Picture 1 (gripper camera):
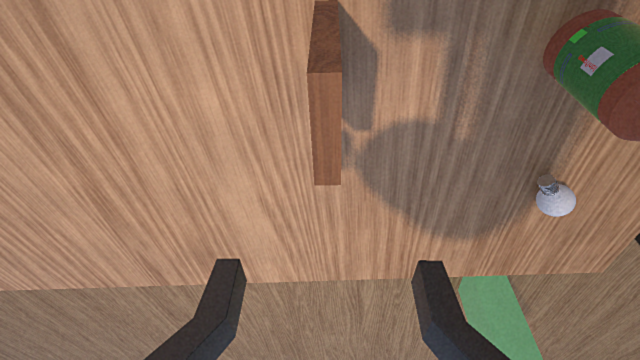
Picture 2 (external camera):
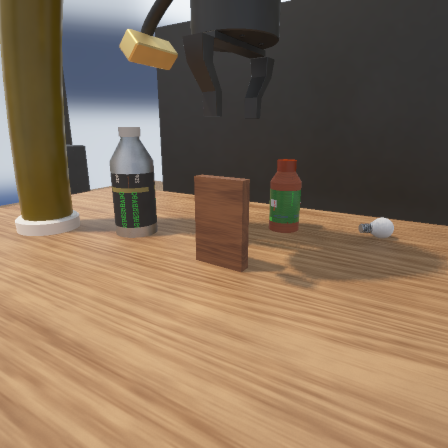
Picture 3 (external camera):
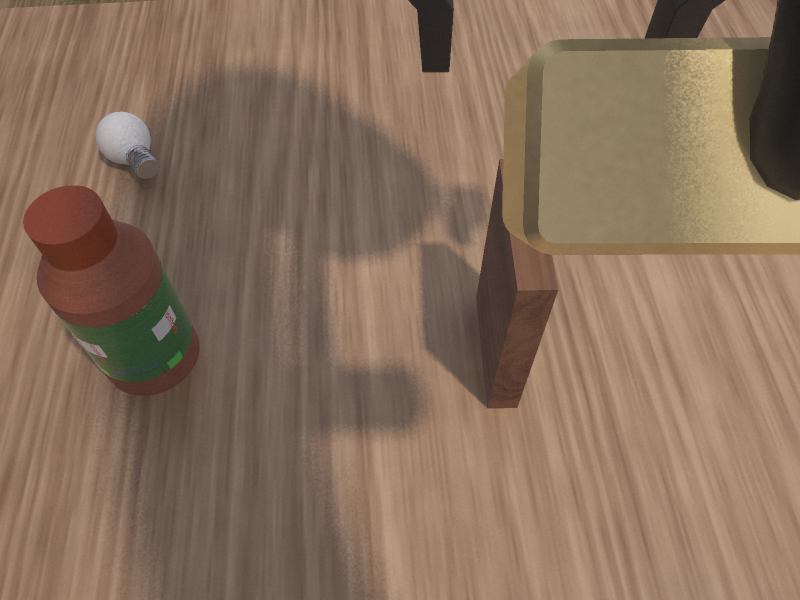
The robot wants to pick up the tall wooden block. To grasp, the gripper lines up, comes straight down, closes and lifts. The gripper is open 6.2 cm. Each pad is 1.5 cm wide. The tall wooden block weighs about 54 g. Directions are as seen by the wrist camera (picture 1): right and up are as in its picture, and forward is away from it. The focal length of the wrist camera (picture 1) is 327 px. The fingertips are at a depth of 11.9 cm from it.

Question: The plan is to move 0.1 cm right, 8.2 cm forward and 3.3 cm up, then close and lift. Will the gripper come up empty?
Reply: Yes
